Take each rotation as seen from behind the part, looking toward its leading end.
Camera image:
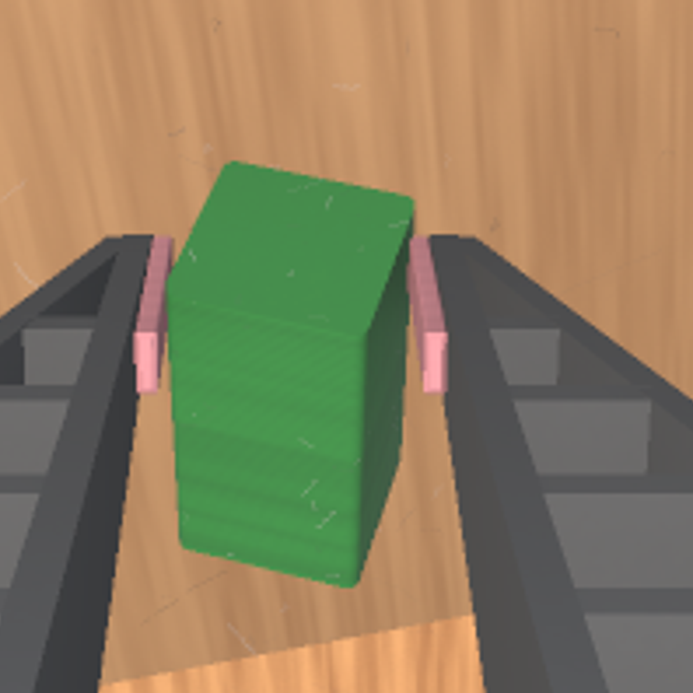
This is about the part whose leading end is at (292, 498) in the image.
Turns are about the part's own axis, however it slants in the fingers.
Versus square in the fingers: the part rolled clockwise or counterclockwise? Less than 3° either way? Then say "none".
Clockwise
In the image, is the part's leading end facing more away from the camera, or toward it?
Away
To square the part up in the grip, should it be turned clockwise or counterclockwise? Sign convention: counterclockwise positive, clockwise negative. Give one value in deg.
+17
